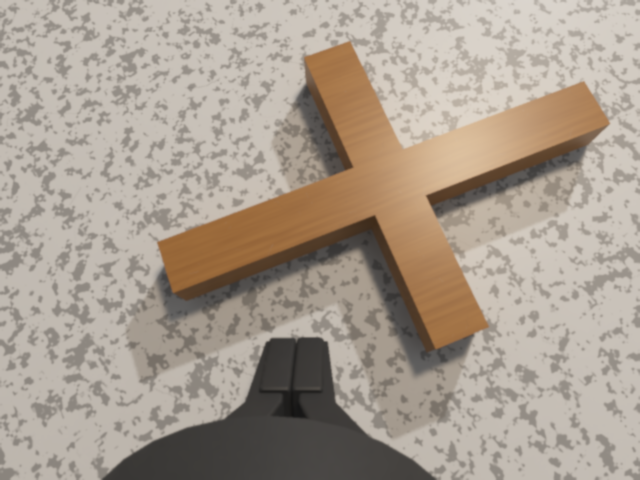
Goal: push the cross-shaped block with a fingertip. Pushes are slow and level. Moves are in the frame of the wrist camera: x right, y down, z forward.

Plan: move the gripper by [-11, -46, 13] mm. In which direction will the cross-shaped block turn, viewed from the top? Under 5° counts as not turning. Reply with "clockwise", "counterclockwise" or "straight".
clockwise

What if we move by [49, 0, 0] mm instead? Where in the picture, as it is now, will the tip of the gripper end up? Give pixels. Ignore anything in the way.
[459, 361]

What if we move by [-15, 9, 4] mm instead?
[250, 386]

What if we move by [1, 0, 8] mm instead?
[301, 355]

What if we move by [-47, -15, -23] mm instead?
[111, 323]
